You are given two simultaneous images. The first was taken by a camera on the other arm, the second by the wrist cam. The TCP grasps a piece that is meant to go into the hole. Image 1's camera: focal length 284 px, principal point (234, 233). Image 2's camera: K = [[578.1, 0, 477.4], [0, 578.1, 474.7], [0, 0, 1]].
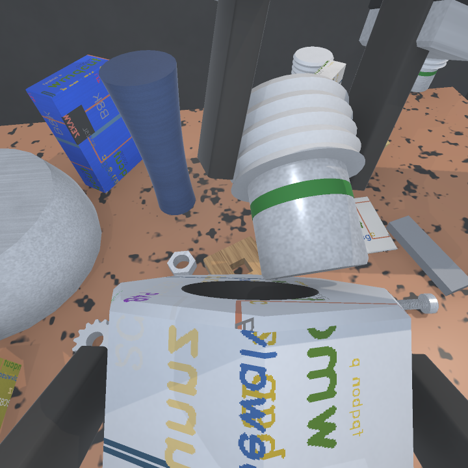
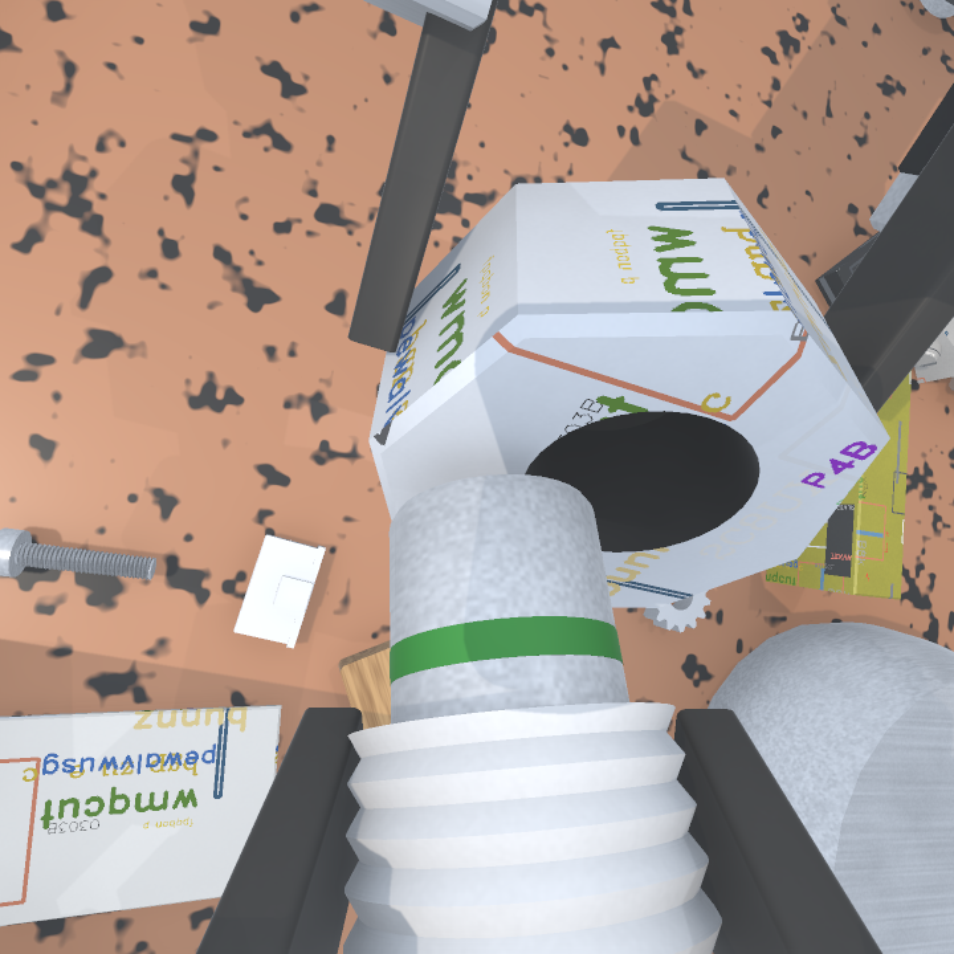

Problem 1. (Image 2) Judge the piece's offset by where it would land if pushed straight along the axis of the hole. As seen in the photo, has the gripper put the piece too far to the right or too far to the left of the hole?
It has put it too far to the left.
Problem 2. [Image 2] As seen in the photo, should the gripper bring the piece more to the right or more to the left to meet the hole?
It should bring it more to the right.
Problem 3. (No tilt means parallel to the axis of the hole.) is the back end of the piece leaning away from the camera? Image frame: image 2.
yes
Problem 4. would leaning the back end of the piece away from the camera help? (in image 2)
no
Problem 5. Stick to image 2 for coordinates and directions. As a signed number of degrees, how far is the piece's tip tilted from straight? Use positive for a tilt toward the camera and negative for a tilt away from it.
+12°
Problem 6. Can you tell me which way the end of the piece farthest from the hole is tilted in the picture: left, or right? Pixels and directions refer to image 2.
Right
